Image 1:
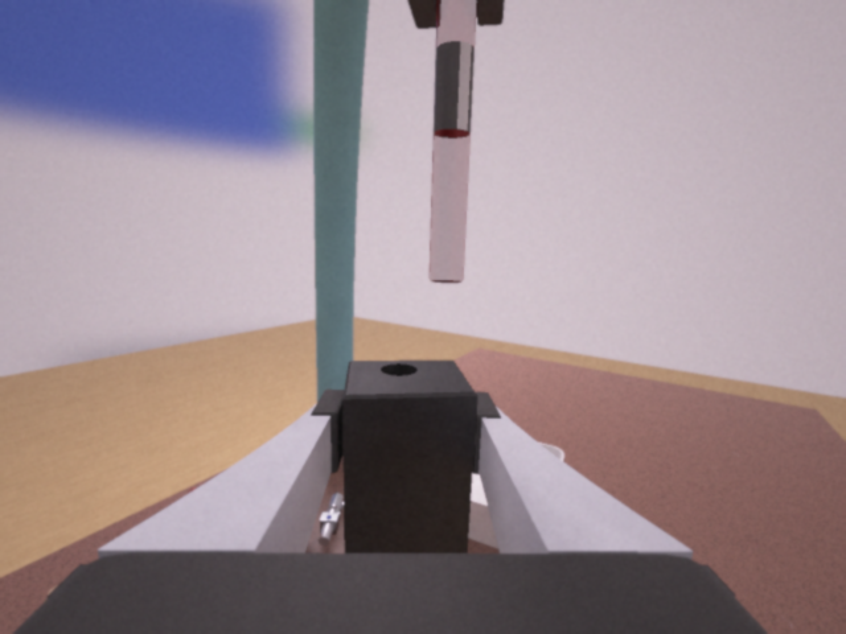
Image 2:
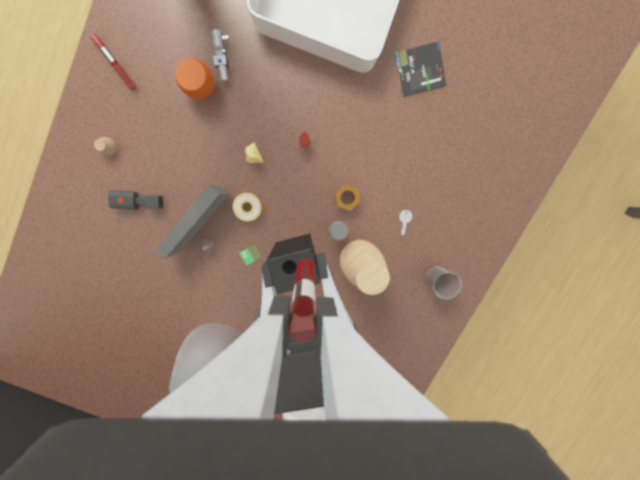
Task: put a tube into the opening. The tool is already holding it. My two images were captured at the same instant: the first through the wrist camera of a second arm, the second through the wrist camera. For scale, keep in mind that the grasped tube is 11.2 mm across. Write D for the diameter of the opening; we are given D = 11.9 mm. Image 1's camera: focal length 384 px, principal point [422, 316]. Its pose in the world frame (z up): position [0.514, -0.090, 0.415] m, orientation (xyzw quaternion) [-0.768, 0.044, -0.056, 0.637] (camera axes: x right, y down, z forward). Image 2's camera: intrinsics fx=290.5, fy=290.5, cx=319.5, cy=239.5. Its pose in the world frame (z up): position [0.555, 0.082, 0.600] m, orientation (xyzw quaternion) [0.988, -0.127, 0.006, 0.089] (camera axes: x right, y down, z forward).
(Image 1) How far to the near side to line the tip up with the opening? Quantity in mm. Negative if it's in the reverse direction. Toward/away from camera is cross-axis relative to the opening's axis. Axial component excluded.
+7.3

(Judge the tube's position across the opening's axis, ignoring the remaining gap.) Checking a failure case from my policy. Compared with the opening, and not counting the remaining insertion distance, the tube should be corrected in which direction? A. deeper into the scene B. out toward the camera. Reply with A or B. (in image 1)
B
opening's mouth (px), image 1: [399, 369]
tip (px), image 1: [446, 281]
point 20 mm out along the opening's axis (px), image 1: [400, 307]
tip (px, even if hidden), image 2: [305, 266]
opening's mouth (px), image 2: [289, 267]
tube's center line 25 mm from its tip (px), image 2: [305, 277]
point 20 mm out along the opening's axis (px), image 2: [287, 275]
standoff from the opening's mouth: 27.8 mm
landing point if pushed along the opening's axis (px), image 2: [306, 256]
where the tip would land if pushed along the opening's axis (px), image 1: [442, 363]
